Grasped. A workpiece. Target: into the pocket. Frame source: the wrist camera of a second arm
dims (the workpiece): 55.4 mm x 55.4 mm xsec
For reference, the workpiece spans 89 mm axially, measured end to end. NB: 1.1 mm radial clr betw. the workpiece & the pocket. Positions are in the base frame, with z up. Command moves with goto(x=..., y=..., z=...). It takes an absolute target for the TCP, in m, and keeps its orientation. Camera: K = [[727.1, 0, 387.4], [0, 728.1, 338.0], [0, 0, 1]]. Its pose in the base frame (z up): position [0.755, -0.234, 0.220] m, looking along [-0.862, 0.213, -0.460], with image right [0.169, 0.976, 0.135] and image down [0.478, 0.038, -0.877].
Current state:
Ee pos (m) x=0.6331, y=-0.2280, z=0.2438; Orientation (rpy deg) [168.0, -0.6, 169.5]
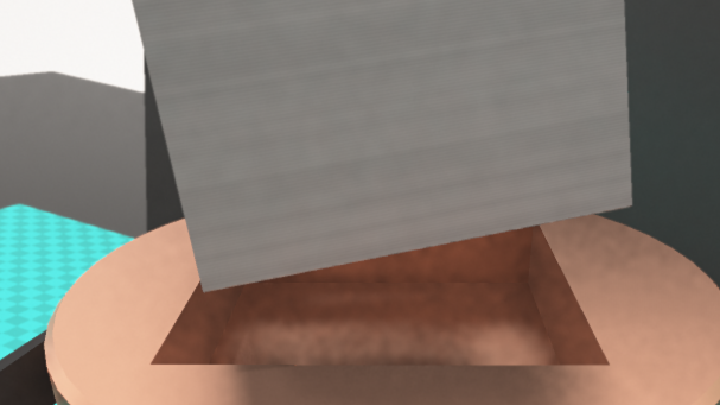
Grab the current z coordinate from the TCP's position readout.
0.2438 m
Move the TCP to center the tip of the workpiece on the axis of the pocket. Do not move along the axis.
goto(x=0.6368, y=-0.2284, z=0.2438)
